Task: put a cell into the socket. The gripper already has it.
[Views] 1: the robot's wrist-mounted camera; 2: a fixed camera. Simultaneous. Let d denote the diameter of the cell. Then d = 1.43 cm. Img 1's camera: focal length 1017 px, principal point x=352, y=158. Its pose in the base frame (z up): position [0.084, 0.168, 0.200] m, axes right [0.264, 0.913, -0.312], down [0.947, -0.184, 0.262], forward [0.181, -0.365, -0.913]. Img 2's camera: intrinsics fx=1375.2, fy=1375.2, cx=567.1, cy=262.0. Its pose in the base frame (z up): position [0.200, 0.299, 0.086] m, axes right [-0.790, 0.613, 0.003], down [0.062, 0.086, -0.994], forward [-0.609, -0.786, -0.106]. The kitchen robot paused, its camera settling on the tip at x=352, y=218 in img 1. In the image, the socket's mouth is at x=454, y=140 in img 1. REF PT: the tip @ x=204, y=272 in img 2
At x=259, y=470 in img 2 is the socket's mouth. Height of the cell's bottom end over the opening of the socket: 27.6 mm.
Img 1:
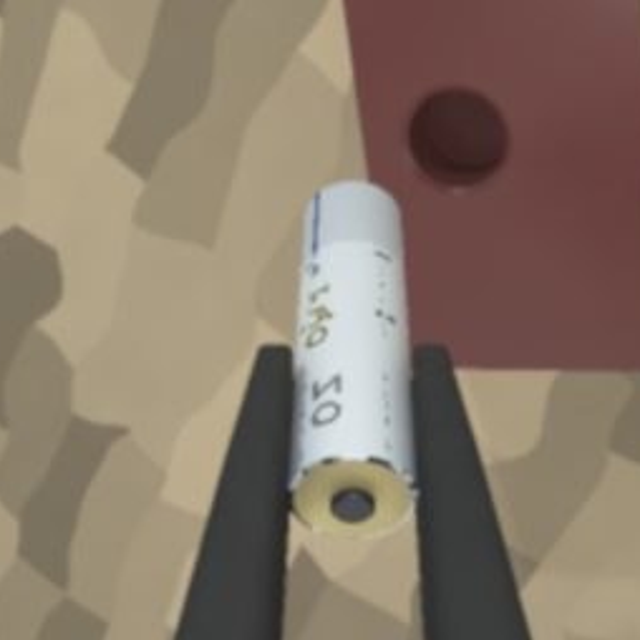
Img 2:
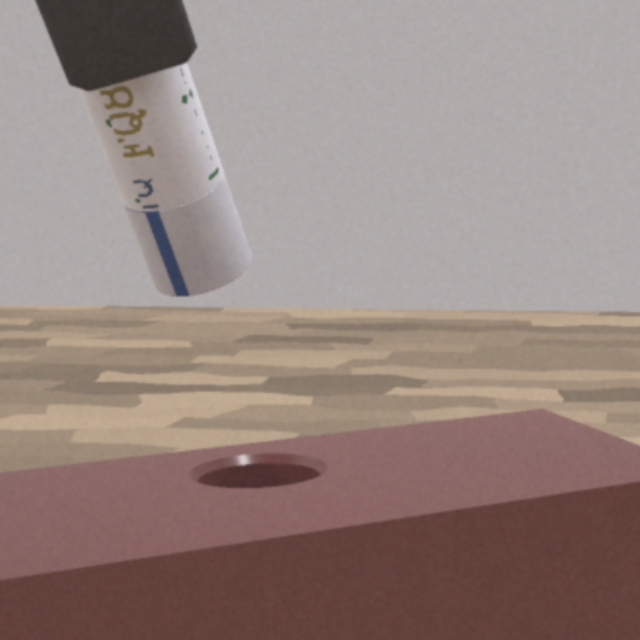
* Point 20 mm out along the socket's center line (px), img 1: x=425, y=173
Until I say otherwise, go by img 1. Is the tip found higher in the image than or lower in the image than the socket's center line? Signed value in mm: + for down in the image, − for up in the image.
5.8
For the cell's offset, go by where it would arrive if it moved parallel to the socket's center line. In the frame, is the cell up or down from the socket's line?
It's down from the line in the frame.
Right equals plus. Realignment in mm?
9.2 mm
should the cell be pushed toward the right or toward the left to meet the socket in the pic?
toward the right
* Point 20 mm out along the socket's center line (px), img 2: x=256, y=330
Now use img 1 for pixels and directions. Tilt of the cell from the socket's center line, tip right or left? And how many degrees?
Left, 17°
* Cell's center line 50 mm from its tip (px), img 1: x=352, y=500
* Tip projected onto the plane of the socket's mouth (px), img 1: x=402, y=168
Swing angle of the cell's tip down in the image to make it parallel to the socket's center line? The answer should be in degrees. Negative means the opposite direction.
18
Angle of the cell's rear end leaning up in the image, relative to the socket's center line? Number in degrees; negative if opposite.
-18
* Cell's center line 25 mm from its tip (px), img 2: x=147, y=115
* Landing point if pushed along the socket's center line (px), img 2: x=209, y=458
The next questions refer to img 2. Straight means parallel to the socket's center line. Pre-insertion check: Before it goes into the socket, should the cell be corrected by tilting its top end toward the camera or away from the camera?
Its top end should be tilted 20° away from the camera.
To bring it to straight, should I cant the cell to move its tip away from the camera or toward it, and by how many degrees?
Tip toward the camera, 20°
